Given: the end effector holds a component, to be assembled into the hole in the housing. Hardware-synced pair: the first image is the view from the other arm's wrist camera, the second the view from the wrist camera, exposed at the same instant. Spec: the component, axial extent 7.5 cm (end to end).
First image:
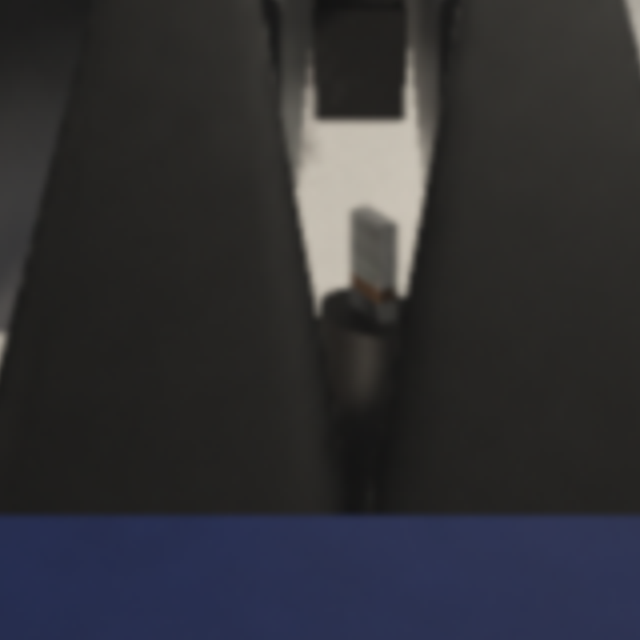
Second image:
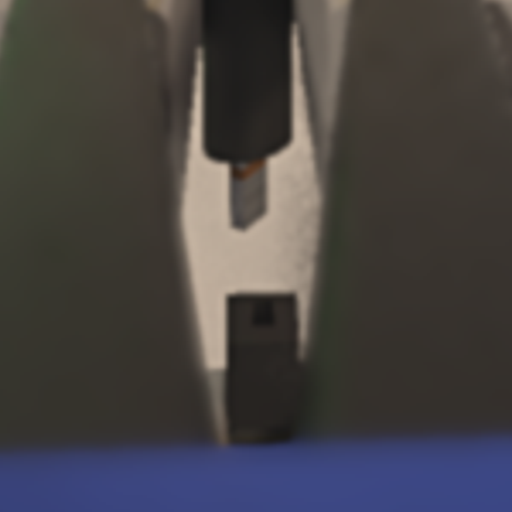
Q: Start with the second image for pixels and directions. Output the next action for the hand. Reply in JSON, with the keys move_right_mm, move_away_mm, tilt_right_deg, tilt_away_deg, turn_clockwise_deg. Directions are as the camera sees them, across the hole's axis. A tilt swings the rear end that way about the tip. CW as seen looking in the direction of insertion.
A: {"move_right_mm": 1.2, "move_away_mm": -0.1, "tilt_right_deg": 0, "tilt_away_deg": 3, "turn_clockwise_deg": -30}
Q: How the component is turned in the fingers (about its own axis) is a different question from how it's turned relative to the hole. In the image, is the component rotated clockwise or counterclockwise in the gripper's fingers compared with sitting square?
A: clockwise
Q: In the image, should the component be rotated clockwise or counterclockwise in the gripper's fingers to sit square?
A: counterclockwise
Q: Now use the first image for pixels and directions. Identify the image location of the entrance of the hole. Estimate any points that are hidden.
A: [359, 101]
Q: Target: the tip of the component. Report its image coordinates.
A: [373, 215]
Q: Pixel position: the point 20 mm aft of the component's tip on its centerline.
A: [371, 441]
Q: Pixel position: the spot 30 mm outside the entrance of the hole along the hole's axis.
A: [359, 436]
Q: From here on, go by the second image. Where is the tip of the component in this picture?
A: [249, 220]
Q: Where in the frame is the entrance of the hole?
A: [262, 313]
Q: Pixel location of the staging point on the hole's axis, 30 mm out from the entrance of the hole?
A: [257, 30]
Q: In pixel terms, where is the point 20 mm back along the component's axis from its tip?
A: [247, 33]
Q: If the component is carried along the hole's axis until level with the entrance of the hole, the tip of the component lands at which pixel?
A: [251, 313]
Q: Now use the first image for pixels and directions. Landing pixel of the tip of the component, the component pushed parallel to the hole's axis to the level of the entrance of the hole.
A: [373, 101]
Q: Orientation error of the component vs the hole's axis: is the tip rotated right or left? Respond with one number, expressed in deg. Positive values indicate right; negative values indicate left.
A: 0
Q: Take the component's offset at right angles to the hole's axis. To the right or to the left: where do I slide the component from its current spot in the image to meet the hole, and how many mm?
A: To the left, 1.2 mm
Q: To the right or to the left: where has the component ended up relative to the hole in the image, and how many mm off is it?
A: To the right, 1.2 mm
